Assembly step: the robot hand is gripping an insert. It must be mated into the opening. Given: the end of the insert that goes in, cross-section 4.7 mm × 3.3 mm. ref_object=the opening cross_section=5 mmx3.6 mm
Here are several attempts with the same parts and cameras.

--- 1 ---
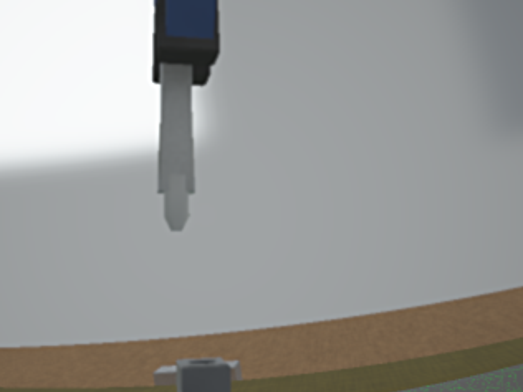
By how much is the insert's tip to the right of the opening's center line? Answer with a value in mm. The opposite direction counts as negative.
-4.2
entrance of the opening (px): [202, 361]
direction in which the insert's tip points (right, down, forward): [0.02, 0.98, -0.17]

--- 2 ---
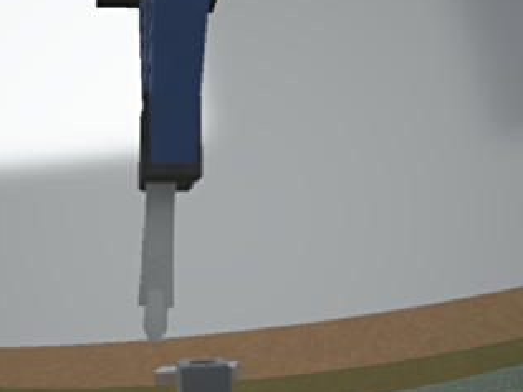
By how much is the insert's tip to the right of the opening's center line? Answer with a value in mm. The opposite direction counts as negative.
-8.9
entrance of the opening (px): [202, 361]
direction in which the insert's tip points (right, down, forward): [-0.02, 0.97, -0.24]

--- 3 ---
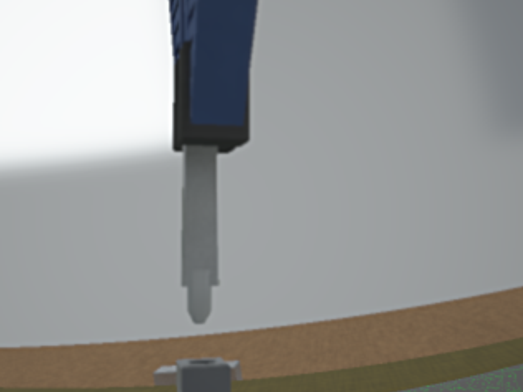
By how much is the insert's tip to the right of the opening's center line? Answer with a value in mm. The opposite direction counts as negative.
-0.4
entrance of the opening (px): [202, 361]
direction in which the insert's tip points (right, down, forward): [0.00, 1.00, 0.00]

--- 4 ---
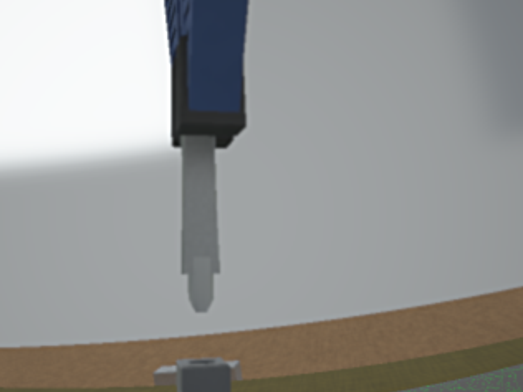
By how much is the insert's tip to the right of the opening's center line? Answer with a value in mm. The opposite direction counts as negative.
0.0
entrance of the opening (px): [202, 361]
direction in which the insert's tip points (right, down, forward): [0.02, 0.99, -0.11]

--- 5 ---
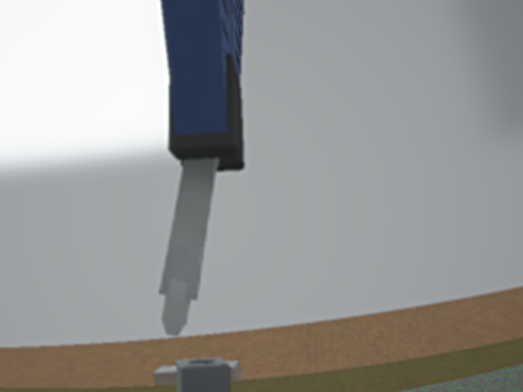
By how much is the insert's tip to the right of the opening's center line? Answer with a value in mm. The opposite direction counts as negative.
-5.4
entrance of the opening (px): [202, 361]
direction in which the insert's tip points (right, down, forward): [-0.16, 0.98, -0.10]

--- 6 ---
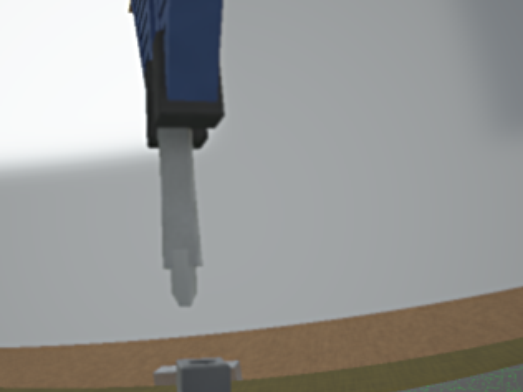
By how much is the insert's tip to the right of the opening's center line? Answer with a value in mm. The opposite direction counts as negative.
-2.8
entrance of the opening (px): [202, 361]
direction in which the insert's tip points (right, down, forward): [0.07, 0.98, -0.19]

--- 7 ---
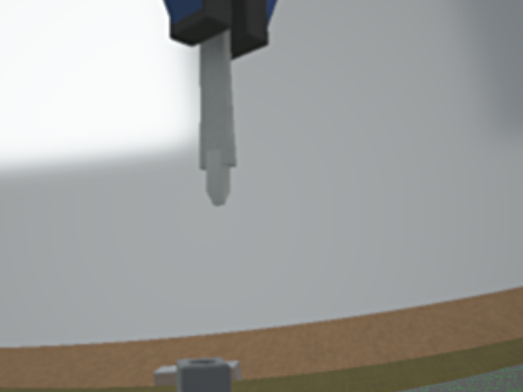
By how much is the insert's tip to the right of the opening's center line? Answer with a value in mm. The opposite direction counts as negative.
3.6
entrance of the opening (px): [202, 361]
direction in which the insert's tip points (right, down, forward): [0.02, 0.99, -0.11]

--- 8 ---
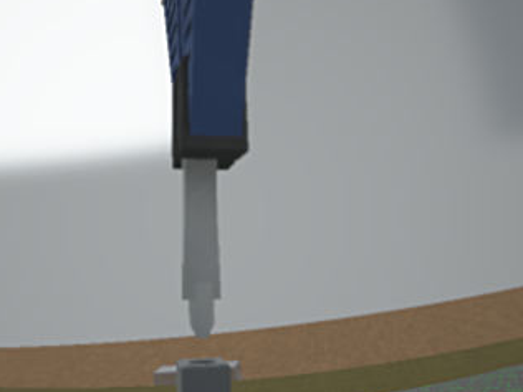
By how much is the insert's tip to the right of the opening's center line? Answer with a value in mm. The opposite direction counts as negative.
0.1
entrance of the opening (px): [202, 361]
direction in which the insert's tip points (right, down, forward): [0.02, 0.99, -0.10]
